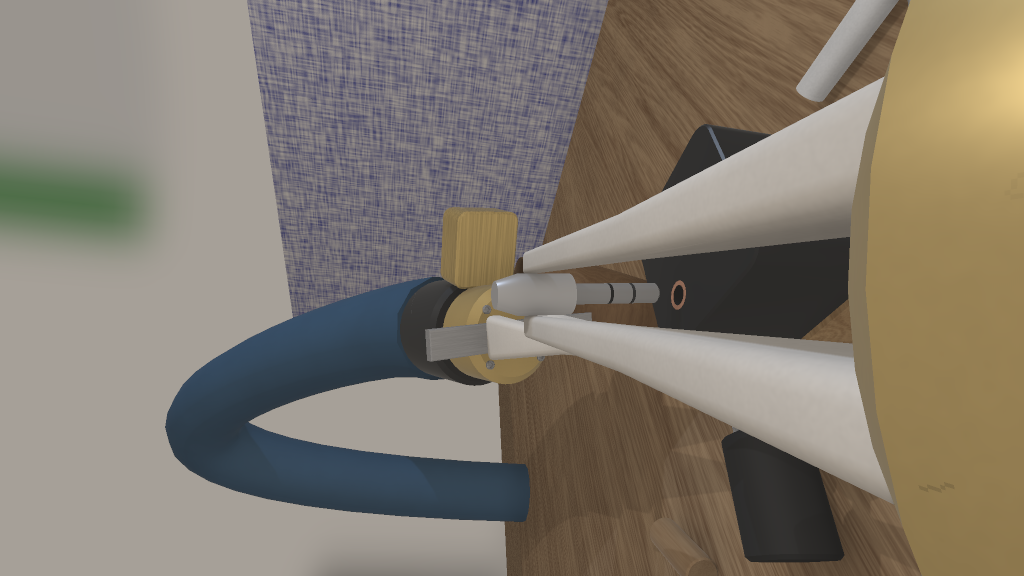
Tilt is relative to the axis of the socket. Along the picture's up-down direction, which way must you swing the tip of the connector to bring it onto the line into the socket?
Downward

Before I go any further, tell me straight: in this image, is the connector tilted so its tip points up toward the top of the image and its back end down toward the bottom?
Yes

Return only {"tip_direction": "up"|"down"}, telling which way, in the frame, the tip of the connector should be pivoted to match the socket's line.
{"tip_direction": "down"}

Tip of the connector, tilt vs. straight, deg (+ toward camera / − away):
-8°
